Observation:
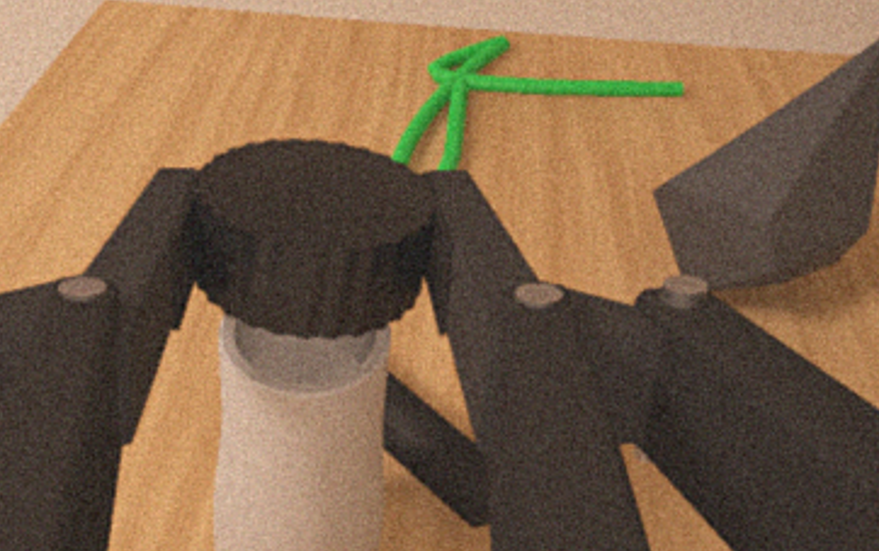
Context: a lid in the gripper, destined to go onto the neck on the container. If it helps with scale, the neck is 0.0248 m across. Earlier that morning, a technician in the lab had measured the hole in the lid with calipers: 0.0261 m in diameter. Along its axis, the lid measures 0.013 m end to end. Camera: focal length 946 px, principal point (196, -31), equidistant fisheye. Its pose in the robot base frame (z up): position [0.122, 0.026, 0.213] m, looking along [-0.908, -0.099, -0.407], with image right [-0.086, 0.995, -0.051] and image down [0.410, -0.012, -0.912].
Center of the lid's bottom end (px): (306, 271)
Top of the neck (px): (305, 330)
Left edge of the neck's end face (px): (222, 328)
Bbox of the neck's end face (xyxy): [222, 275, 388, 392]
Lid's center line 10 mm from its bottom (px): (315, 208)
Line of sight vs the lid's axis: 58°
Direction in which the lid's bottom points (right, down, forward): [-0.06, 0.97, 0.25]
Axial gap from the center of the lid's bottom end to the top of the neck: 10.6 mm
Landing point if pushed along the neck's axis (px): (305, 324)
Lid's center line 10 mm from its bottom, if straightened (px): (308, 215)
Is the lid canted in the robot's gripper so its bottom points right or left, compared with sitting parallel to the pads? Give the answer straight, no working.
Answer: Left
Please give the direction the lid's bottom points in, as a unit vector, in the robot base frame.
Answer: [0.18, -0.10, -0.98]
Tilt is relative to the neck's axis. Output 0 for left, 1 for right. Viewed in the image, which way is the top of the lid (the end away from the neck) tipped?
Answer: 1
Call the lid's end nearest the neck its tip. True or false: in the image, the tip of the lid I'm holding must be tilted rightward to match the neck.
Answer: True
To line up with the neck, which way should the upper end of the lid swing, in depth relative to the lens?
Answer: Toward the lens
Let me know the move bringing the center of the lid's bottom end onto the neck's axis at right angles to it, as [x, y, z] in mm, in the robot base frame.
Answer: [1.2, -0.1, 0.0]
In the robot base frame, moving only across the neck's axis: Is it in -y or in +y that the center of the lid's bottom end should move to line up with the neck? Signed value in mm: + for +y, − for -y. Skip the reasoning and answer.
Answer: -0.1
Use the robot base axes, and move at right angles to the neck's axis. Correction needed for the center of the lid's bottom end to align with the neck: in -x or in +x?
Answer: +x
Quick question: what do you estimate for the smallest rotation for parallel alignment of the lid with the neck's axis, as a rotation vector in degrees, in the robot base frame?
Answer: [6, 10, 0]
